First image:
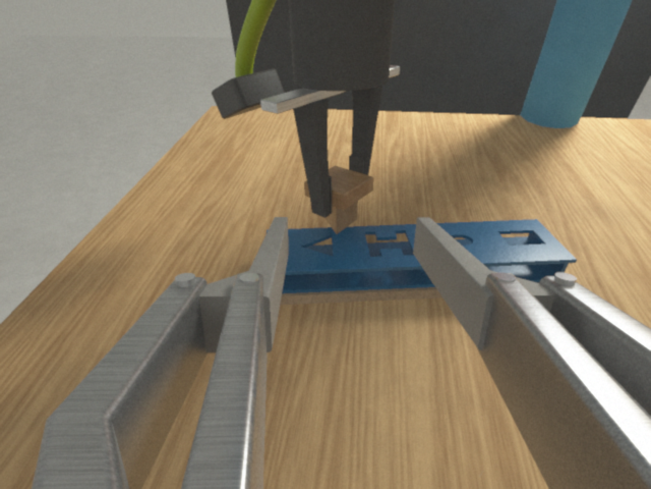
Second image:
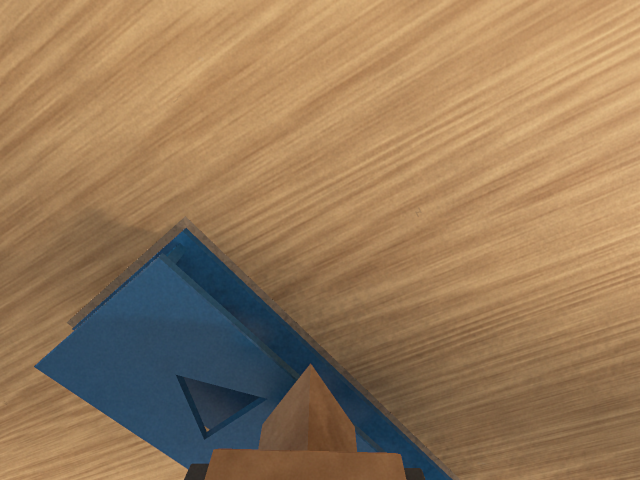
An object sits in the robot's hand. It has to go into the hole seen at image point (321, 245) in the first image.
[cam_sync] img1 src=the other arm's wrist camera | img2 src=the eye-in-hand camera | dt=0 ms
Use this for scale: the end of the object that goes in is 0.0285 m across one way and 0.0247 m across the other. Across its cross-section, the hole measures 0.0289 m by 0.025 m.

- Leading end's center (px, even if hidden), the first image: [339, 224]
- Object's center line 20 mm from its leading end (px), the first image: [339, 203]
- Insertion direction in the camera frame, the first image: [0.02, 0.82, 0.58]
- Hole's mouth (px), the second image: [216, 405]
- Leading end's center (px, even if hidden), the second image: [309, 402]
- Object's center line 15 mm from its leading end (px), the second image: [307, 449]
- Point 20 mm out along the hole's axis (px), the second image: [195, 469]
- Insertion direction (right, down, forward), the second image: [0.00, -0.40, 0.92]
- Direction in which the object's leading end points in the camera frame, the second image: [0.00, -0.40, 0.92]
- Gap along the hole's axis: 2.7 mm
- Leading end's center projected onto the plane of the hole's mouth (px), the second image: [309, 395]
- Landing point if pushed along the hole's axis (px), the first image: [339, 227]
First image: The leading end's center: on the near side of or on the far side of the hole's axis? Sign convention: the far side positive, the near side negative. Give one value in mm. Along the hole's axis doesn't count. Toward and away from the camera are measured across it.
25.9
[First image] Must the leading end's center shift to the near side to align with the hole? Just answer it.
Yes
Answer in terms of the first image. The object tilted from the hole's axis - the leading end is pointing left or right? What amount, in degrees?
0.4° right
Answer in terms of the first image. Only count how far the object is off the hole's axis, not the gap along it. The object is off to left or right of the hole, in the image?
Right
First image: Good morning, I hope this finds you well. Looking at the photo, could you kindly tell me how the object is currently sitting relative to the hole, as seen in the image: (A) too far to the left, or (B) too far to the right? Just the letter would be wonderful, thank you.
B
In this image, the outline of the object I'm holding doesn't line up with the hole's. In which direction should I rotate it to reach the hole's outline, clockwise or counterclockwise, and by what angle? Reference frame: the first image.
Counterclockwise, 41.7°.
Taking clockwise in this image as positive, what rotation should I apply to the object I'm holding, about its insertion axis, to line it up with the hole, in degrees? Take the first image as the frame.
-41.7°
